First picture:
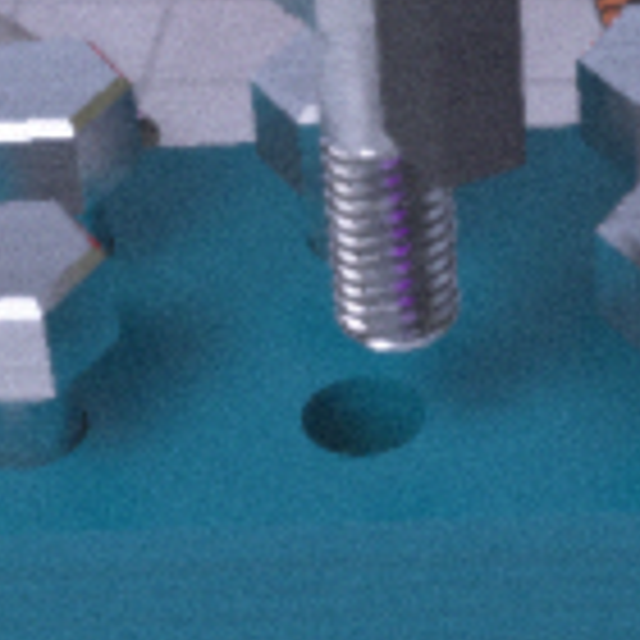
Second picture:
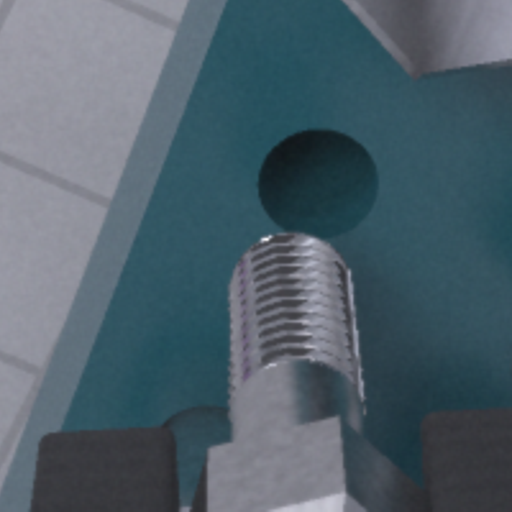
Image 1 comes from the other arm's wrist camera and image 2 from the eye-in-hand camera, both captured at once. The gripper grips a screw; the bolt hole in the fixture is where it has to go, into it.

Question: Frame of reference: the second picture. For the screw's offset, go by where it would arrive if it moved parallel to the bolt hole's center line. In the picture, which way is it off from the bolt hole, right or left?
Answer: left
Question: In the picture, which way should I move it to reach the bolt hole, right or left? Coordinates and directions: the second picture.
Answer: right
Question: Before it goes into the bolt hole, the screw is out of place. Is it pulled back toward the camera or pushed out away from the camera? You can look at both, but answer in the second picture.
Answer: Pushed out
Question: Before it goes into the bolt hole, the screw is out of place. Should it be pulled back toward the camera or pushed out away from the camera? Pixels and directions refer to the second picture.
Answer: Pulled back
